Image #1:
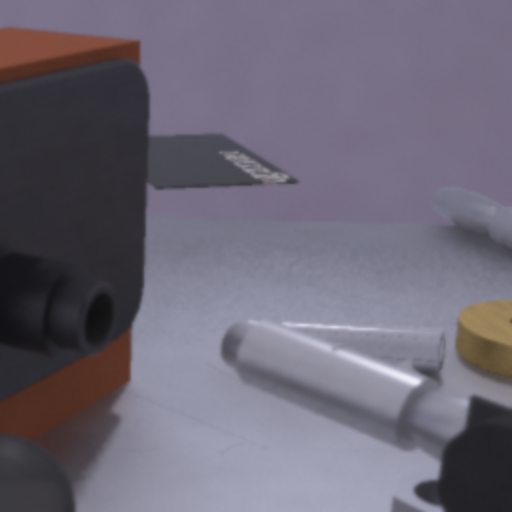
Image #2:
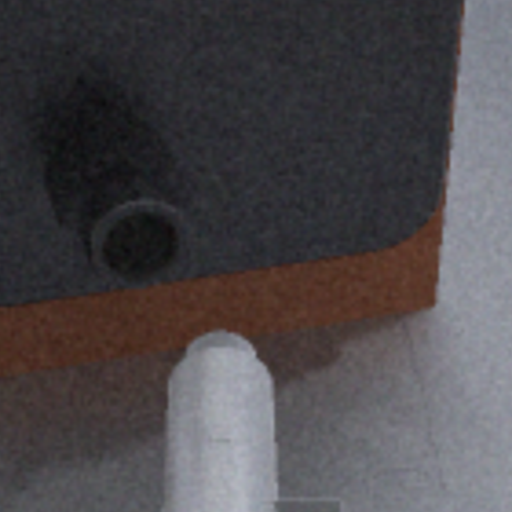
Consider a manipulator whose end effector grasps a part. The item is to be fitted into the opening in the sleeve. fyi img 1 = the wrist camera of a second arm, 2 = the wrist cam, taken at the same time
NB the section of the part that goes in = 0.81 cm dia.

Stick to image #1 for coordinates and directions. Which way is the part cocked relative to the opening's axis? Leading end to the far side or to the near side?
Far side

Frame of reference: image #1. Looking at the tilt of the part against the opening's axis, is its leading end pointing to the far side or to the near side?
Far side

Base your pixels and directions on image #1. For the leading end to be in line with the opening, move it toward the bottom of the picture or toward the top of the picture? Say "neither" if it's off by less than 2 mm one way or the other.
neither

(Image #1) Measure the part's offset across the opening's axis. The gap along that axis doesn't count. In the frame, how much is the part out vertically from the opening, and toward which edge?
1 mm, toward the top edge

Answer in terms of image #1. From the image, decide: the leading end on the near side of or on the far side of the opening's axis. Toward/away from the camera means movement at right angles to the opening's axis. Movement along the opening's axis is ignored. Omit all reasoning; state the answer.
Far side

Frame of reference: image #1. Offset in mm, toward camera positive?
-3 mm
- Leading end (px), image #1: (236, 343)
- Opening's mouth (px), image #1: (99, 319)
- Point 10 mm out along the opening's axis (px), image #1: (149, 331)
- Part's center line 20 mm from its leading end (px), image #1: (331, 380)
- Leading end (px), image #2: (220, 359)
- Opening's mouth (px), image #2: (140, 247)
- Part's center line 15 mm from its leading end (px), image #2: (220, 448)
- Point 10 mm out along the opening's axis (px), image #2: (159, 291)
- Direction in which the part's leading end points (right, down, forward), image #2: [0.01, -0.60, 0.80]
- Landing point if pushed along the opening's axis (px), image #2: (167, 242)
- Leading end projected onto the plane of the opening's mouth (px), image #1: (110, 313)

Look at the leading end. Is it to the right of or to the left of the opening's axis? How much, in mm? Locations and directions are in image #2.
3 mm right
